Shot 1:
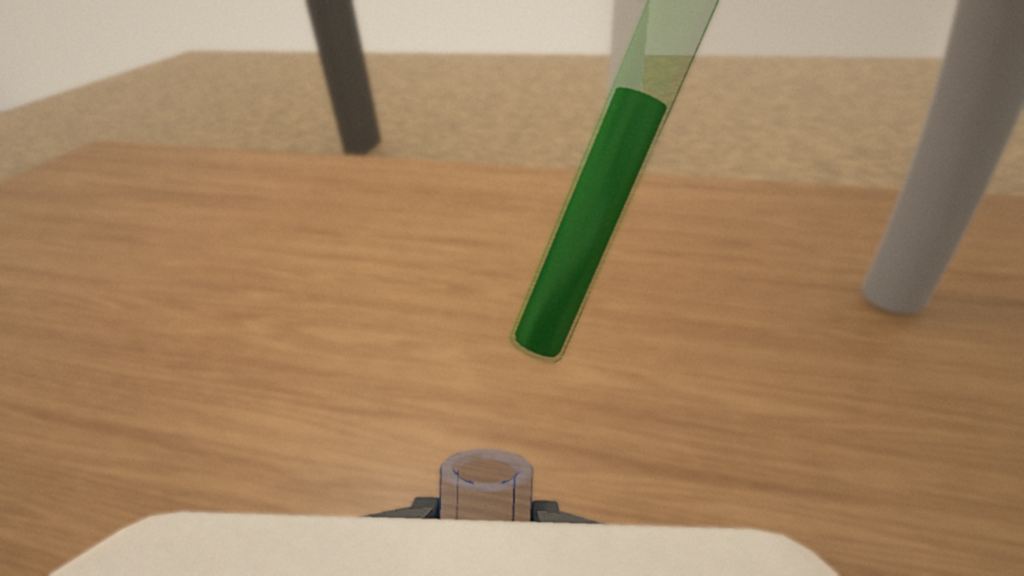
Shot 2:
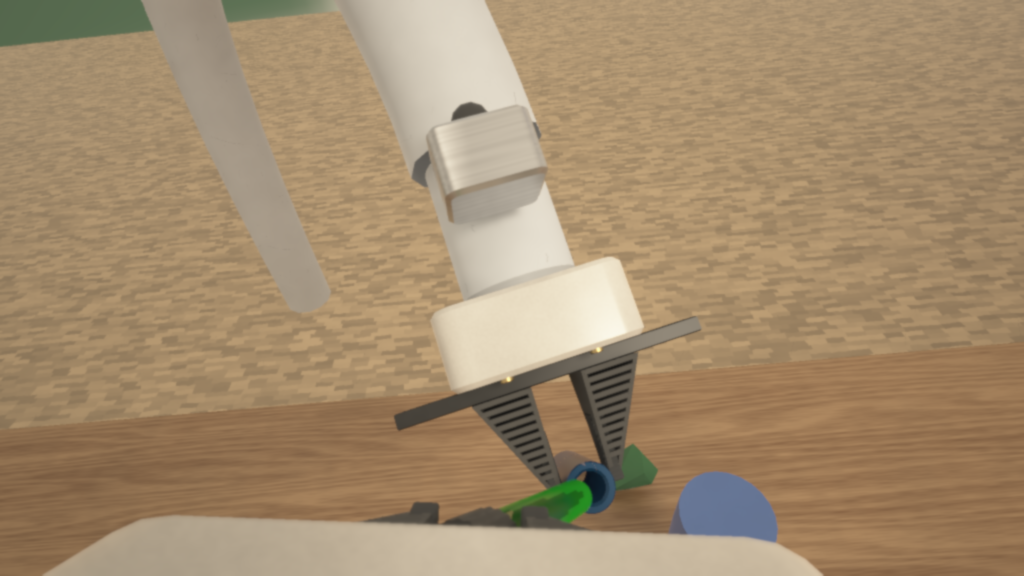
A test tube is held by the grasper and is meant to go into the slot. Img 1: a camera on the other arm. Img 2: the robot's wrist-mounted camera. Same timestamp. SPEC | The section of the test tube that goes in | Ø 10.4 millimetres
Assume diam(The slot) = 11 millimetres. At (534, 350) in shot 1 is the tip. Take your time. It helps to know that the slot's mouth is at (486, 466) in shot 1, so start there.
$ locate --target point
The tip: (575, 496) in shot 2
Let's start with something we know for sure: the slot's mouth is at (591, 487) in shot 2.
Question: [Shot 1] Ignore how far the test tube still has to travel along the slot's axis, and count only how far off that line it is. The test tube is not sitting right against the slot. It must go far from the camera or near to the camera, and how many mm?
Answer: Far from the camera, by 2.5 mm.
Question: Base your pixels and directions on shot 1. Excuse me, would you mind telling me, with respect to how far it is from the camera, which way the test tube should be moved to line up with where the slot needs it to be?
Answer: Farther from the camera
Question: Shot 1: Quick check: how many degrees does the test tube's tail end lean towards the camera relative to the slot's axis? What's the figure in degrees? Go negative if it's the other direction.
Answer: 7
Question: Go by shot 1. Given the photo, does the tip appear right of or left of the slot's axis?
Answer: right
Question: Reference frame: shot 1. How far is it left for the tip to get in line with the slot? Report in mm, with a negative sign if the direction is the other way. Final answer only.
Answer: 8.1
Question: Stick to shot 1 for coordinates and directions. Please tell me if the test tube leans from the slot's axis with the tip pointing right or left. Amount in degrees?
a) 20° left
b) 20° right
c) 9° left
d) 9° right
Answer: a
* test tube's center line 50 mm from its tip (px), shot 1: (651, 75)
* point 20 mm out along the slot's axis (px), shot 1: (489, 362)
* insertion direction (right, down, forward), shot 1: [-0.03, 1.00, 0.09]
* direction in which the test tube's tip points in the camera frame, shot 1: [-0.37, 0.91, 0.20]
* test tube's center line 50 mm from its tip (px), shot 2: (523, 525)
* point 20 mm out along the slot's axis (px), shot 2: (601, 495)
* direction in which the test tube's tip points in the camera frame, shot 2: [0.35, 0.24, 0.91]
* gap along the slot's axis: 23.2 mm
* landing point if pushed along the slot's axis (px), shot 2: (567, 487)
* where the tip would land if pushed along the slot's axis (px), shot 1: (529, 474)
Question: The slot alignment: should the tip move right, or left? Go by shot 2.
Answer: right
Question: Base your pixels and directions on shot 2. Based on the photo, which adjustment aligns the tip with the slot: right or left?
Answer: right
